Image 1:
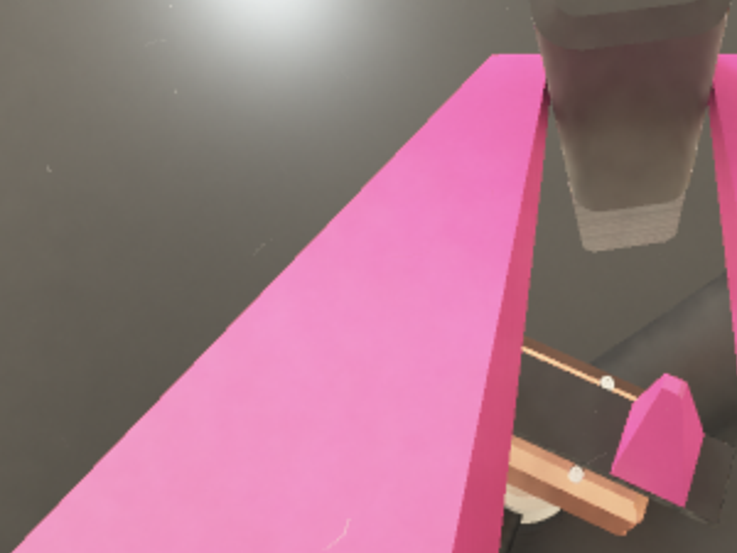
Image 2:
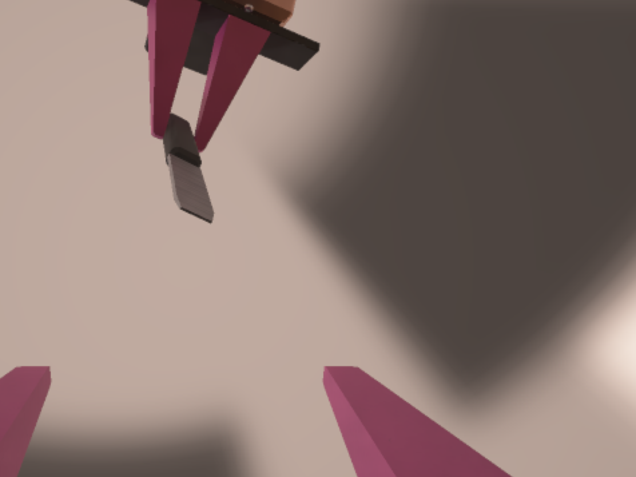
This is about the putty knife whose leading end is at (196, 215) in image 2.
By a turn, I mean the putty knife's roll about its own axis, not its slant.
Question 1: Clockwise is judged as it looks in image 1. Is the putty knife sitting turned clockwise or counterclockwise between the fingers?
counterclockwise
